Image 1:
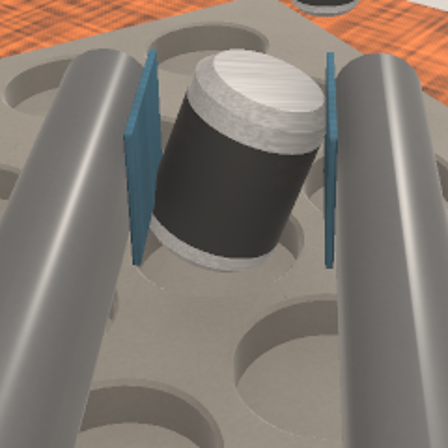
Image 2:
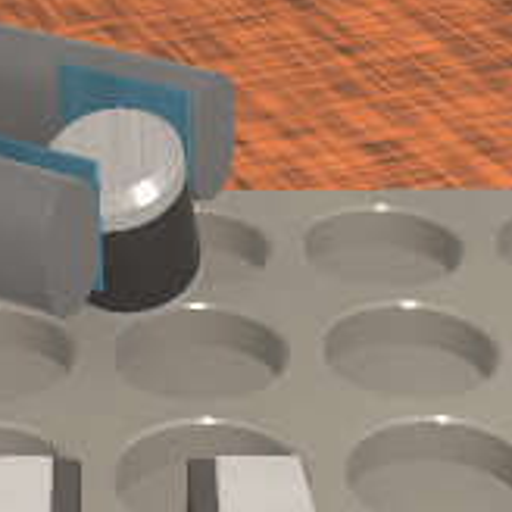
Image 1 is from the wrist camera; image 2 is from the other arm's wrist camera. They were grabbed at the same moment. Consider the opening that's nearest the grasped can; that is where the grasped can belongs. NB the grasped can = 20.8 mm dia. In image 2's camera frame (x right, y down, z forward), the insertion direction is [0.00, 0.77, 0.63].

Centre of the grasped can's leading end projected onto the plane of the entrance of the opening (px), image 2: (138, 328)
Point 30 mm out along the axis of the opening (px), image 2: (203, 174)
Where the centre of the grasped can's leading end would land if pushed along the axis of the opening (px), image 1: (208, 284)
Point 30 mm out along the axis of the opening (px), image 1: (209, 79)
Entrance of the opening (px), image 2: (198, 349)
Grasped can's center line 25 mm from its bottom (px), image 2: (112, 165)
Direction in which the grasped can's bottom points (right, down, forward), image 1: [-0.35, 0.86, 0.36]
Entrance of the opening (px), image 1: (217, 240)
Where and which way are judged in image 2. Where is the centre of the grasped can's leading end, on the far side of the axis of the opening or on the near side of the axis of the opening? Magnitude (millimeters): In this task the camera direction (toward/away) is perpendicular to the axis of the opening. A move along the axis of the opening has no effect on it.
Far side, 6.1 mm
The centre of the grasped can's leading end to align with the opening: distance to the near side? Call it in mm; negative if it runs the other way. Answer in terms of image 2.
6.1
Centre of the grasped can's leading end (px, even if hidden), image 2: (138, 278)
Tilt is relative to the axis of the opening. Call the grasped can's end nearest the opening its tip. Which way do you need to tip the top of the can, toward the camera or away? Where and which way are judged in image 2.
away
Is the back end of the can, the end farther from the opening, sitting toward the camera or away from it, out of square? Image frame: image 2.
Toward the camera
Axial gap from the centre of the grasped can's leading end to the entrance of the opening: 9.2 mm
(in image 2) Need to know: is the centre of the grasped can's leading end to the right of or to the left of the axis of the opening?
Left
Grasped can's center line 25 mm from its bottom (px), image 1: (262, 96)
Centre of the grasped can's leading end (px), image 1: (206, 235)
